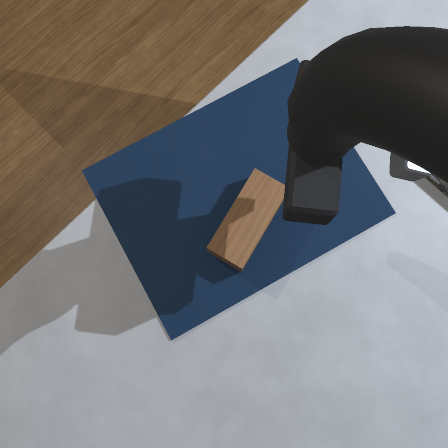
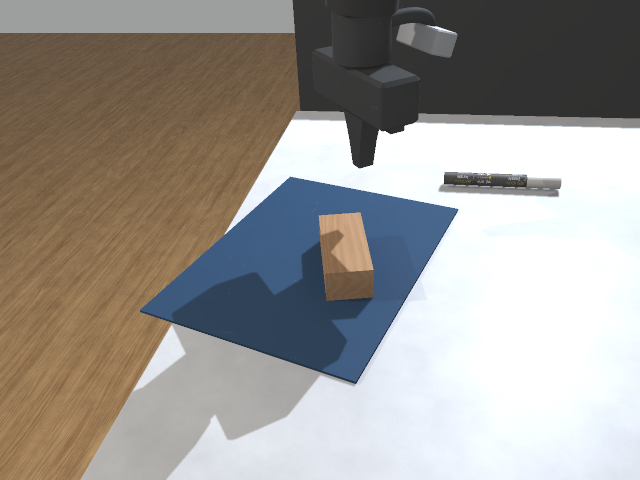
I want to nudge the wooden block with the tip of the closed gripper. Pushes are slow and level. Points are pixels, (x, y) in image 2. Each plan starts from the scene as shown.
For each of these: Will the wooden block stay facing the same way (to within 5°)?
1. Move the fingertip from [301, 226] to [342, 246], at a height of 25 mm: No
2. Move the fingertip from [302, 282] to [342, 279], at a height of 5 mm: No
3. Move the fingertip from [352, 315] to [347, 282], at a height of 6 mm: Yes
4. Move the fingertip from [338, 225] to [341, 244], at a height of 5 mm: Yes
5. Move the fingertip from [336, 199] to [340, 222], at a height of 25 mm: Yes
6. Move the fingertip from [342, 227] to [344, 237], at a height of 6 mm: Yes
